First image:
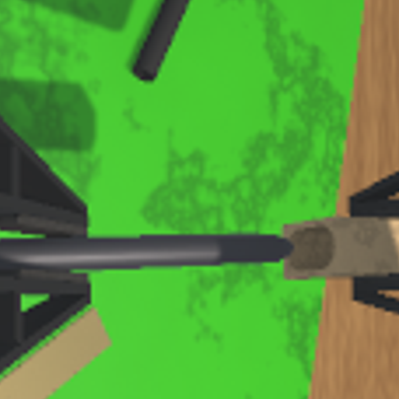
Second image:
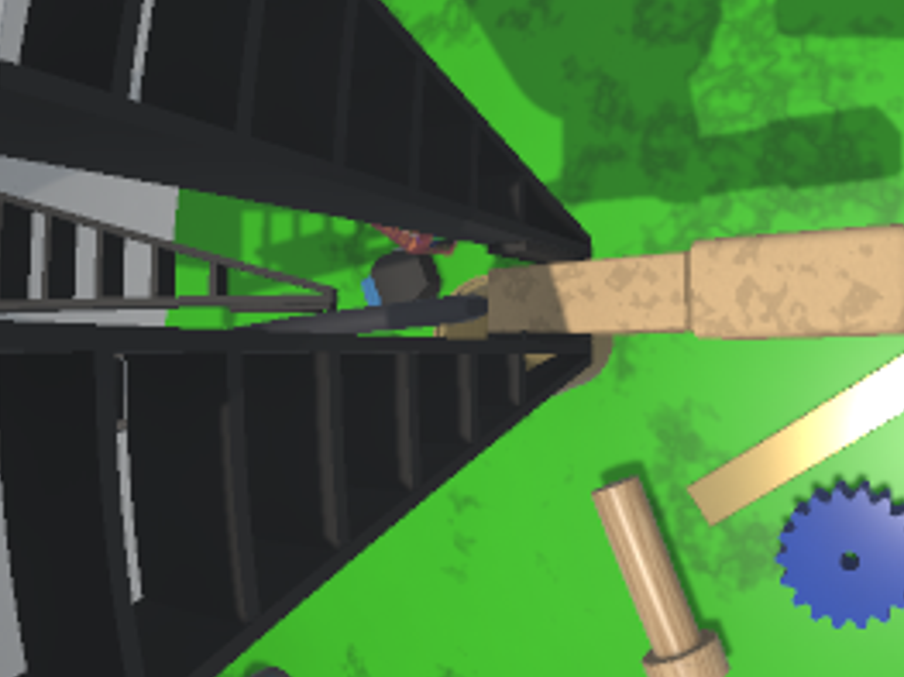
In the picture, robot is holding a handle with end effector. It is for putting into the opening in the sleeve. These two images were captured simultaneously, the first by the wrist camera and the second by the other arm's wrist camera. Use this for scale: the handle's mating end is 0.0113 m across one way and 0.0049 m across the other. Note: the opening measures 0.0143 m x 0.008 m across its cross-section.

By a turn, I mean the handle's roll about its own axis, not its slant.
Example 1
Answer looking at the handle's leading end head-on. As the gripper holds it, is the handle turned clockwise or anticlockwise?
Anticlockwise

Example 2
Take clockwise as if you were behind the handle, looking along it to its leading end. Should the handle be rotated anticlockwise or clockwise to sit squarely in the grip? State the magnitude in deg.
8 degrees anticlockwise

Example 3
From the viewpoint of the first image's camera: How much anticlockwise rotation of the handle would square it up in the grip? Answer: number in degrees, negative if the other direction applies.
8
